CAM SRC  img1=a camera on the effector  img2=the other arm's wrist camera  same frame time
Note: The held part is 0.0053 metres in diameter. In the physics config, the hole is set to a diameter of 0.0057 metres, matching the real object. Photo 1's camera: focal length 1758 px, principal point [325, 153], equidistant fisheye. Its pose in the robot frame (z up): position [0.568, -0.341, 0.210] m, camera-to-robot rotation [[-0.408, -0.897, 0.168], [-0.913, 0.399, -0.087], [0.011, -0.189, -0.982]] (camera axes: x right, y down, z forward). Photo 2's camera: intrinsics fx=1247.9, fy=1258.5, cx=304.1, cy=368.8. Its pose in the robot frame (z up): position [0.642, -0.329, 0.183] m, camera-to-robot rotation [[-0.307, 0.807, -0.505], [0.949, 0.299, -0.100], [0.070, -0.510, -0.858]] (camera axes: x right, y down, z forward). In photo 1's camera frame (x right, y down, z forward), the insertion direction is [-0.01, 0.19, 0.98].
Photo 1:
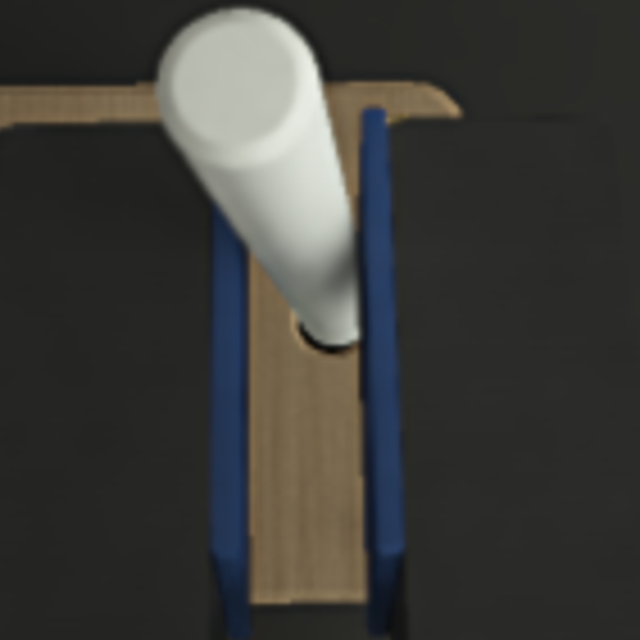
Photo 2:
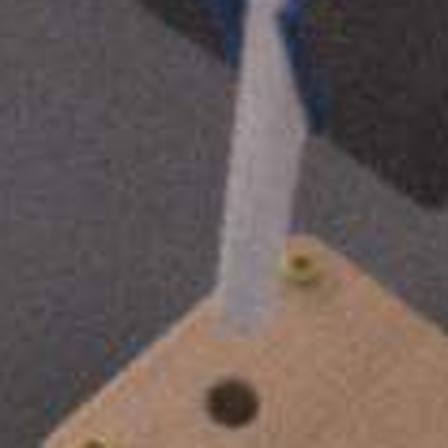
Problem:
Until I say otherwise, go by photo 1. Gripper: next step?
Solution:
Tilt the held part's top 3.5 deg to the right, pivoting on its tip. Move the held part 1 mm toward the top of the picture. Then slide it straight in.

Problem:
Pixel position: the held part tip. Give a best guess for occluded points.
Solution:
[336, 310]

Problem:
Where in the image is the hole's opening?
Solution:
[330, 318]

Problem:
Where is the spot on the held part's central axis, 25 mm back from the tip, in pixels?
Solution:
[317, 267]

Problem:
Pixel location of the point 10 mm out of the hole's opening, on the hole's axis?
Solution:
[332, 306]

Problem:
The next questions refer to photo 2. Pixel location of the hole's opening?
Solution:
[234, 404]

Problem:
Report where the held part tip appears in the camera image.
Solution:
[243, 314]

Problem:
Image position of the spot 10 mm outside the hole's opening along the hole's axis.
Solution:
[236, 355]

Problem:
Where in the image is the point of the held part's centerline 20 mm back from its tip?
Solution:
[261, 189]

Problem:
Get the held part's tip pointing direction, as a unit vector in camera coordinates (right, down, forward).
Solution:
[-0.12, 0.47, 0.87]

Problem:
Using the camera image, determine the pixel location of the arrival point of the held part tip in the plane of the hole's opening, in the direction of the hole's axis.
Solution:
[239, 397]

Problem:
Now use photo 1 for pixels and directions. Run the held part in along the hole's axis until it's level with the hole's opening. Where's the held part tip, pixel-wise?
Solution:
[333, 330]

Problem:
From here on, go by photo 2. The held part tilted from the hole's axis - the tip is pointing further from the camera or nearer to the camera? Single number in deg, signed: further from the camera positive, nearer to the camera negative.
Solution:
2.3

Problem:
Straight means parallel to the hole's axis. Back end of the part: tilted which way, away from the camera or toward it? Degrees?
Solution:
Toward the camera, 2.3°
